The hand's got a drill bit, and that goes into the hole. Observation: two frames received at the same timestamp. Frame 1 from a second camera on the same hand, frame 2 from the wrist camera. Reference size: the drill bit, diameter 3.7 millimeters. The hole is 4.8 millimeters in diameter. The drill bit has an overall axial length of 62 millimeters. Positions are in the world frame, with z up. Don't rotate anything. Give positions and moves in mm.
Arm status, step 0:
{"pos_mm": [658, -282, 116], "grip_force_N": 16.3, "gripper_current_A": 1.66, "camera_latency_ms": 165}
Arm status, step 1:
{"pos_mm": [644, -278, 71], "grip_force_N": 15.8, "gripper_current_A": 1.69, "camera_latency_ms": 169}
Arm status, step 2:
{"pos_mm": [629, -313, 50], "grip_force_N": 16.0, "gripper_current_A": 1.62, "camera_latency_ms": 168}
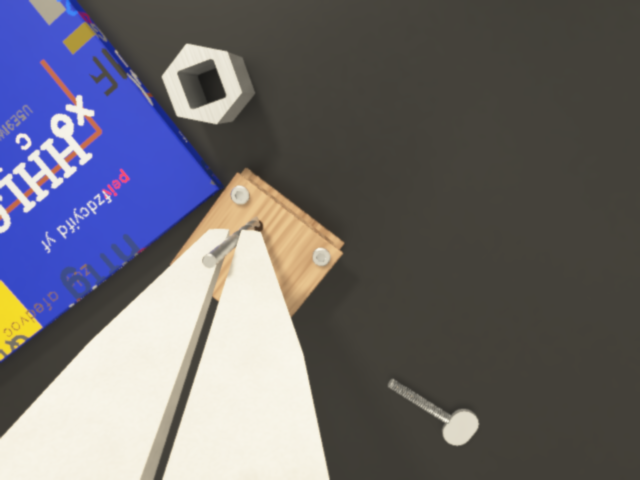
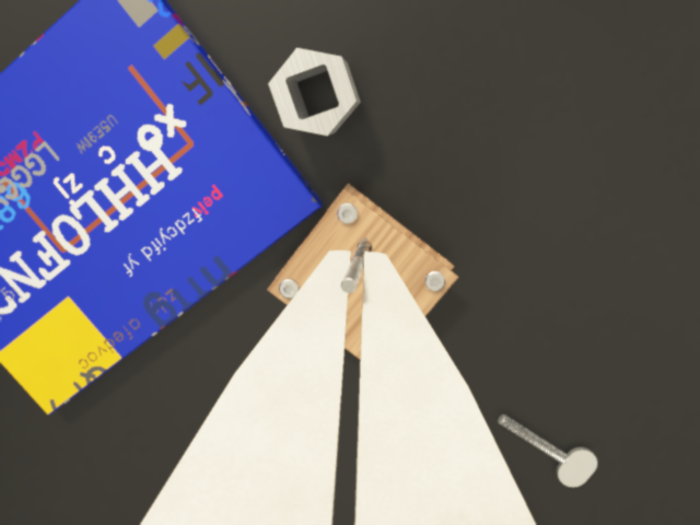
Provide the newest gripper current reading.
1.62 A

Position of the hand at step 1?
[644, -278, 71]

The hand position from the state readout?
[629, -313, 50]
